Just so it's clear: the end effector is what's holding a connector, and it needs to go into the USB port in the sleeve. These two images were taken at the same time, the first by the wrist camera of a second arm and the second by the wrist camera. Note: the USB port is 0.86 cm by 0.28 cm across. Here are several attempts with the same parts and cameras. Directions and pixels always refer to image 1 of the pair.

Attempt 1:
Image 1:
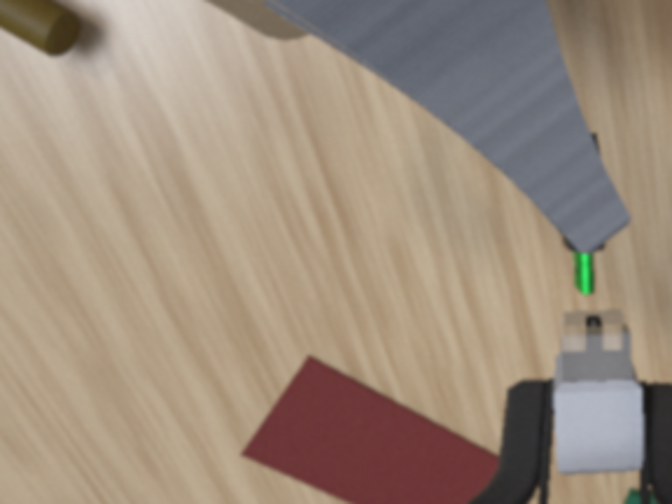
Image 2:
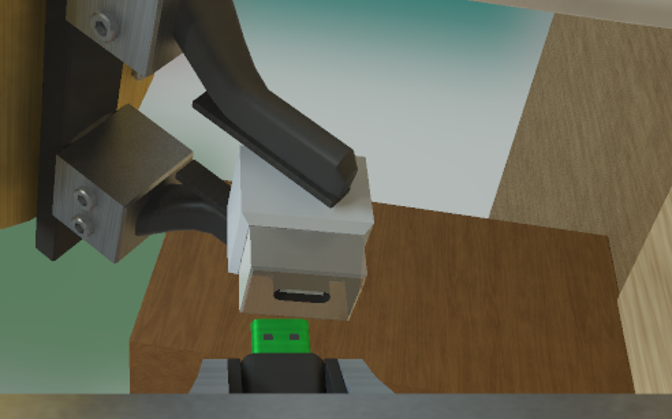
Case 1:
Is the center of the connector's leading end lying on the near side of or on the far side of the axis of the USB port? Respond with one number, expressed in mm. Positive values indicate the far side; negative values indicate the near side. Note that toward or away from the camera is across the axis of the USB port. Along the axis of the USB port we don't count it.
-4.0
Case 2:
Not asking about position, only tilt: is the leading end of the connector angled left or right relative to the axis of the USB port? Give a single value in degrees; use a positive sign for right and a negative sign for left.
0
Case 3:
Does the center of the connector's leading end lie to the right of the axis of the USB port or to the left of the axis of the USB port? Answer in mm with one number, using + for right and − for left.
-1.4
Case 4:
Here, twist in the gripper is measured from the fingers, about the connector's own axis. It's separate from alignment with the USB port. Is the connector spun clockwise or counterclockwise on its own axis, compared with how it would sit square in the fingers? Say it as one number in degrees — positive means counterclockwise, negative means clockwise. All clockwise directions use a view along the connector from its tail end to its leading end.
0

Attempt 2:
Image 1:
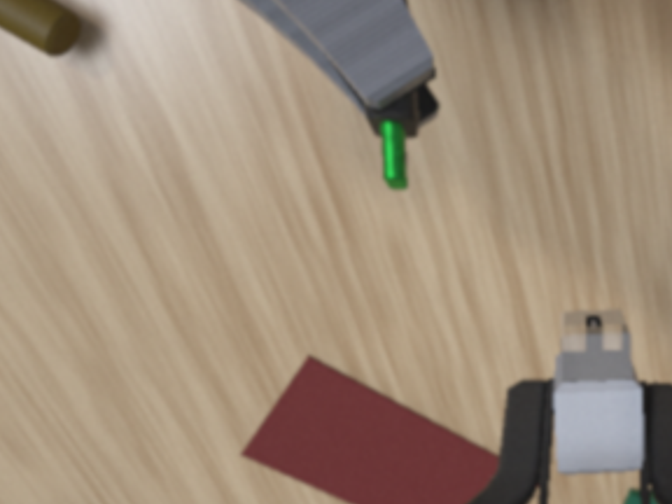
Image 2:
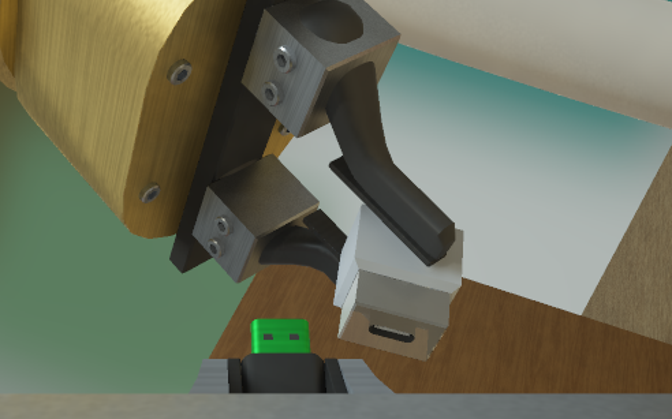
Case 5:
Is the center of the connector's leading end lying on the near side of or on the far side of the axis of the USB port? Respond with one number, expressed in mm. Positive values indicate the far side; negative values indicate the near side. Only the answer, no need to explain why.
-20.8
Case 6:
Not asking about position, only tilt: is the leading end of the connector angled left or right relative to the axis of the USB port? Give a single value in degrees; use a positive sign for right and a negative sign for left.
-2
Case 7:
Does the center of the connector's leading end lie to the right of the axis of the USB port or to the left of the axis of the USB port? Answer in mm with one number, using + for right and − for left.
-27.4
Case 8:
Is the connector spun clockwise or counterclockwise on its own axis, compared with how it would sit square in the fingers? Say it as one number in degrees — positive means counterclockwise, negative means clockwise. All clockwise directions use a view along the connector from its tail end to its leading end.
0

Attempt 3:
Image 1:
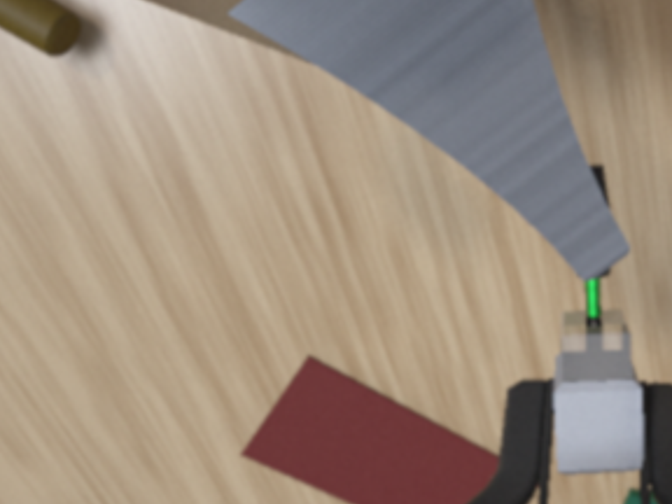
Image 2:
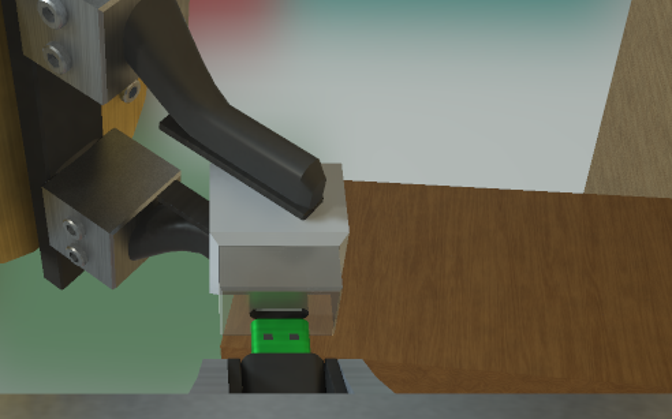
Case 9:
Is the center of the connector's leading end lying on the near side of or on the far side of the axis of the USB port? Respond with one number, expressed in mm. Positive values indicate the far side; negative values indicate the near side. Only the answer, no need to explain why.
0.0
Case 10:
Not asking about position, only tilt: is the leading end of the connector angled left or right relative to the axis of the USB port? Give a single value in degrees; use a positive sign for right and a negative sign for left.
0
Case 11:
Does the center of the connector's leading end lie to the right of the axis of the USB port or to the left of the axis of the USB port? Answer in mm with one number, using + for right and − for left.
0.0
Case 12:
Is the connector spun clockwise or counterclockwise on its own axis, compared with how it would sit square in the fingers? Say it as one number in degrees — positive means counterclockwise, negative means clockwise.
0
